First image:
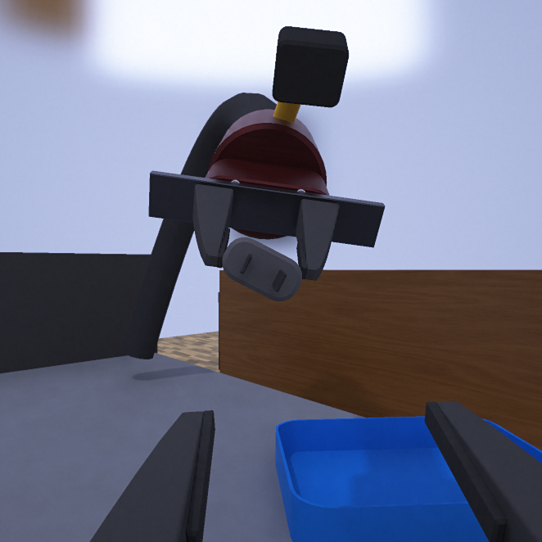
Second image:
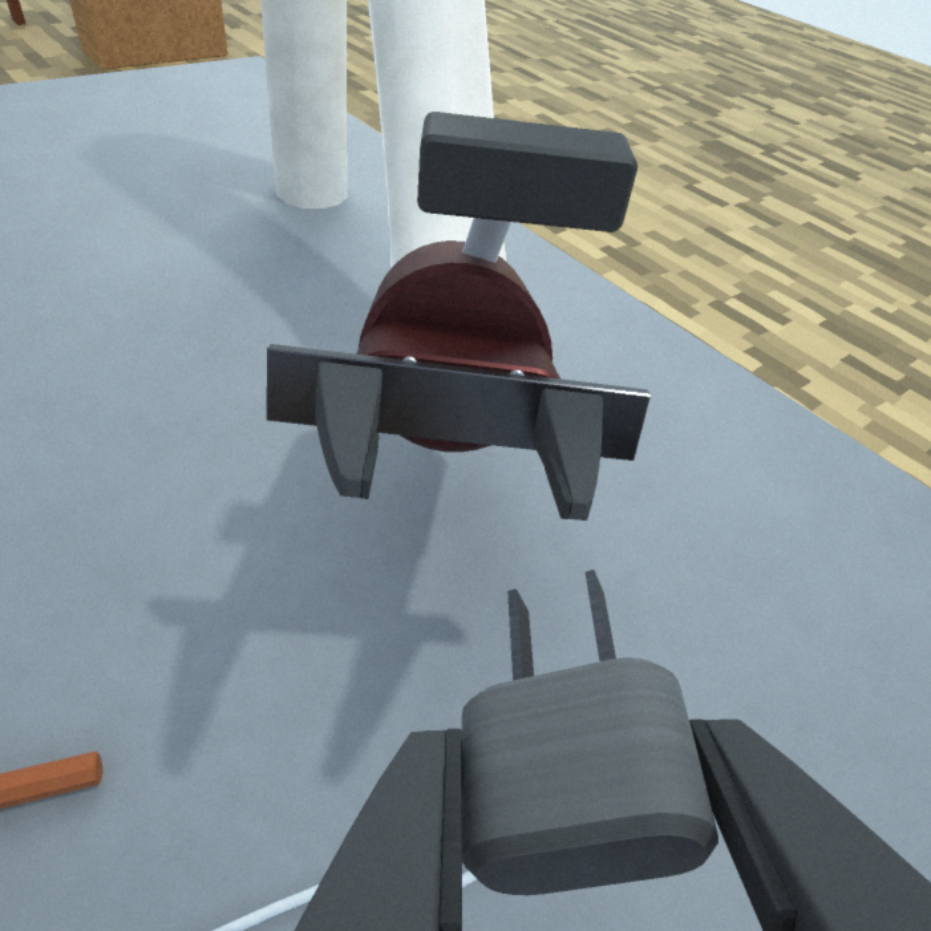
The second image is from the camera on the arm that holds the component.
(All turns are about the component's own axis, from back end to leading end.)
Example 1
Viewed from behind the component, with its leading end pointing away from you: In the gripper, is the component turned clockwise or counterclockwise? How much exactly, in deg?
counterclockwise, 19.5 degrees
